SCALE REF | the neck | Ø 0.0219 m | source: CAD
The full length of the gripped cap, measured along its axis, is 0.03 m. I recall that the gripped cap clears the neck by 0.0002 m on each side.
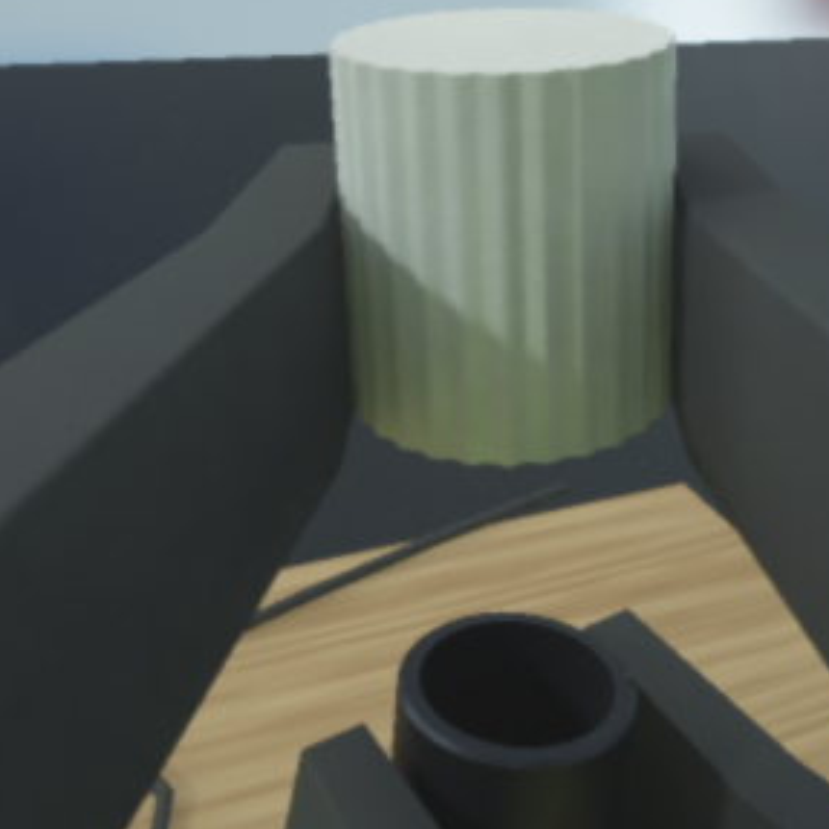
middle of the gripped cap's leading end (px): [512, 385]
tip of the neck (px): [517, 679]
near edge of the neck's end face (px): [510, 759]
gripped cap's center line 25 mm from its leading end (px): [504, 95]
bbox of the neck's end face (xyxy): [402, 612, 631, 760]
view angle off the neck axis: 54°
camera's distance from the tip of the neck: 12.4 cm
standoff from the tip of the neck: 29 mm
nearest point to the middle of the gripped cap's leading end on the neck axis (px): [549, 382]
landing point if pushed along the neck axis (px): [482, 685]
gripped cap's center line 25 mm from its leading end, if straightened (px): [541, 94]

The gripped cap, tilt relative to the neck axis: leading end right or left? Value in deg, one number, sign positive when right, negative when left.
7

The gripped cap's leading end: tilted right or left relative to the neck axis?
right

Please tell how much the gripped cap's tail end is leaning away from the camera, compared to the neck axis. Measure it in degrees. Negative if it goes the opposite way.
-2

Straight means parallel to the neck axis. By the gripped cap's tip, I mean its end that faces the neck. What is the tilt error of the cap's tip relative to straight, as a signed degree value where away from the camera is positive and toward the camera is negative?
+2°

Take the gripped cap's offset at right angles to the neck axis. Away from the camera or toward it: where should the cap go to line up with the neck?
Away from it

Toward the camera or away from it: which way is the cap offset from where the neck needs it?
Toward

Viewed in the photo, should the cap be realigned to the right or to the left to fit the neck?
Right

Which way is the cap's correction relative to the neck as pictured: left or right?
Right
